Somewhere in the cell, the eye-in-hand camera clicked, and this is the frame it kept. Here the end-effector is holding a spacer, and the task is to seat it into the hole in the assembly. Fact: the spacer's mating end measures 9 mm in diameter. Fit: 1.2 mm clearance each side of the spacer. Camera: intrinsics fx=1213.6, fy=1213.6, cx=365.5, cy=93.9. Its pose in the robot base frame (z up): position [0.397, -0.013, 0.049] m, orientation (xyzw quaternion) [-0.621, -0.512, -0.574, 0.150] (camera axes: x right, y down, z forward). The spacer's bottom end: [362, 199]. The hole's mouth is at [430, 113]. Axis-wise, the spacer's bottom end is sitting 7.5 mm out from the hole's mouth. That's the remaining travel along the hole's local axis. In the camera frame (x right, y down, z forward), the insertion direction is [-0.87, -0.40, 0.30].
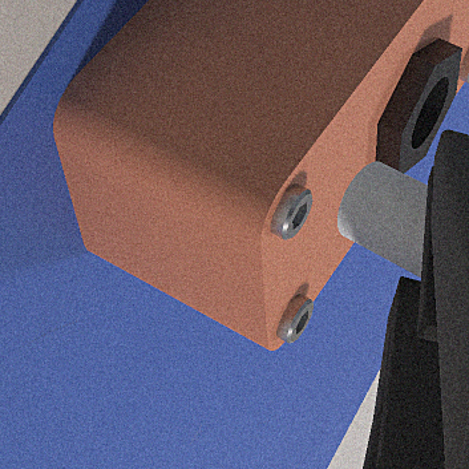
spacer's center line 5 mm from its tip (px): [399, 218]
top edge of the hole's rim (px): [447, 77]
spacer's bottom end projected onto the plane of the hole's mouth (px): [304, 170]
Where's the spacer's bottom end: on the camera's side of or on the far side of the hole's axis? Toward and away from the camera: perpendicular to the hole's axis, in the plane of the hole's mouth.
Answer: camera's side
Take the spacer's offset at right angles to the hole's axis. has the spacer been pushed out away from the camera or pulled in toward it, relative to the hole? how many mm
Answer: pulled in toward the camera, 40.6 mm
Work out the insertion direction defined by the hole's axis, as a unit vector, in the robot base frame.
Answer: [0.00, 0.00, -1.00]
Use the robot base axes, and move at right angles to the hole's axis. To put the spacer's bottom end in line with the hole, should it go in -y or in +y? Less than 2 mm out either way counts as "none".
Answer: +y
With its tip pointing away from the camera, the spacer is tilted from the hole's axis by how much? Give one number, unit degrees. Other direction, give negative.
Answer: 12
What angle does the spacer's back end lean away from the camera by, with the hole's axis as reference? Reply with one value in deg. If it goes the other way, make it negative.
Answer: -12
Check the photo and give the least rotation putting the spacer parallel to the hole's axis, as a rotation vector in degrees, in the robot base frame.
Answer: [-9, 7, 0]
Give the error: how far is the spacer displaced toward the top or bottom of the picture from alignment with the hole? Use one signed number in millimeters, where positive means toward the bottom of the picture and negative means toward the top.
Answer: +13.2 mm
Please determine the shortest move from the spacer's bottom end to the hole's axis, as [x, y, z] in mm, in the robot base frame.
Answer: [14.3, 40.2, 0.0]
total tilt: 12°
